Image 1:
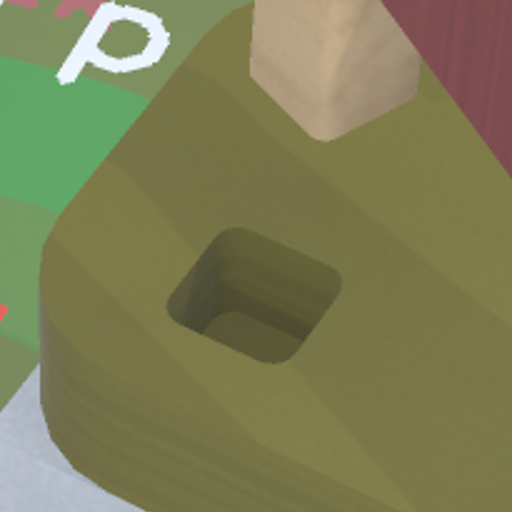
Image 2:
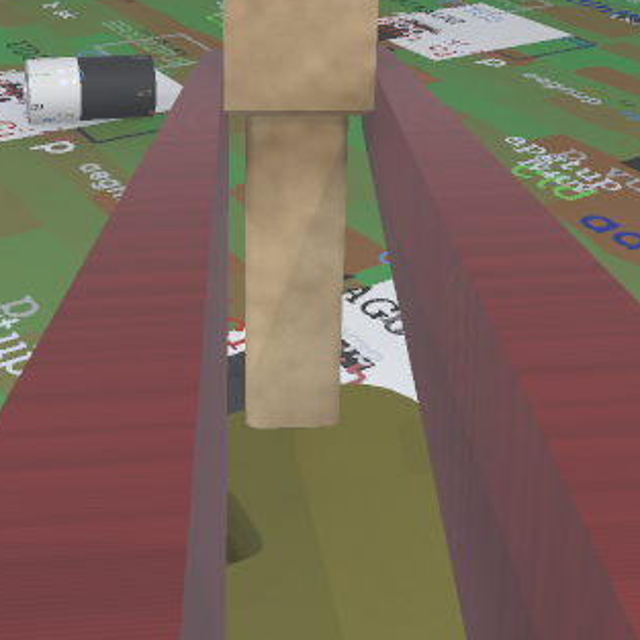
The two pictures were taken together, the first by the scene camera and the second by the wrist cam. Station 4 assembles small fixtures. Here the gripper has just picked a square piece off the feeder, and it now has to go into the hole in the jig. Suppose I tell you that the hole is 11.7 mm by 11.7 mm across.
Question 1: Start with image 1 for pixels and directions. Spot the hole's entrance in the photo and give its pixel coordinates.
(254, 294)

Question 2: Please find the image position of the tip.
(332, 83)

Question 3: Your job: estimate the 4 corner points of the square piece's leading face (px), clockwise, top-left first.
(248, 72), (343, 24), (416, 95), (321, 144)

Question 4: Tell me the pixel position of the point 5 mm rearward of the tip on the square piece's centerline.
(337, 38)

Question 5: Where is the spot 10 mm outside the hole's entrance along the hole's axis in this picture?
(259, 213)

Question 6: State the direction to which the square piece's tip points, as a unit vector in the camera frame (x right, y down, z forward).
[0.00, 0.58, 0.82]

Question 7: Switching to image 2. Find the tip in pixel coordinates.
(291, 401)

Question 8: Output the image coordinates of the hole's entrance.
(201, 533)

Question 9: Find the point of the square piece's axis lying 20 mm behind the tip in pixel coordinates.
(293, 247)

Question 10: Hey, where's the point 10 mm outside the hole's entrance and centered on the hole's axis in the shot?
(197, 462)

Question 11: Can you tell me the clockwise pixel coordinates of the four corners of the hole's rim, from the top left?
(136, 518), (228, 485), (269, 549), (171, 587)

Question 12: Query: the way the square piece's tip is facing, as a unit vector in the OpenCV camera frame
[-0.02, 0.94, 0.34]

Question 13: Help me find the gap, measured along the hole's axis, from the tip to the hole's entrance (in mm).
13.9

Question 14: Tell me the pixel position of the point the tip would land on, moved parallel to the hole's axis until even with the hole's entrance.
(292, 497)

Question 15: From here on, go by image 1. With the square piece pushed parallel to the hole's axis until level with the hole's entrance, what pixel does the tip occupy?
(322, 199)

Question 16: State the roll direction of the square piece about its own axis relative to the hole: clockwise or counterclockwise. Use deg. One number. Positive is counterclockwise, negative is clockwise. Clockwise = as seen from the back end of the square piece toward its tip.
-24

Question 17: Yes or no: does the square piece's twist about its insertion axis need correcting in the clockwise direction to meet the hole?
No

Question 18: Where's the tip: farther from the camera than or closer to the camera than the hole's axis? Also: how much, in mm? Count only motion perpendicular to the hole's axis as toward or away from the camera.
10.7 mm farther

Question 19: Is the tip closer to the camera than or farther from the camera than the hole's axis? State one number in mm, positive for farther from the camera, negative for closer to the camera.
10.7

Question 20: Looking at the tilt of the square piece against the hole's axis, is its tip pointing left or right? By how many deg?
1° left

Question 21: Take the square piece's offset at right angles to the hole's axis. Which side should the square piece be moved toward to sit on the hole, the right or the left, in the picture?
left

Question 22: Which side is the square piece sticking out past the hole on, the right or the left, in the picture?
right
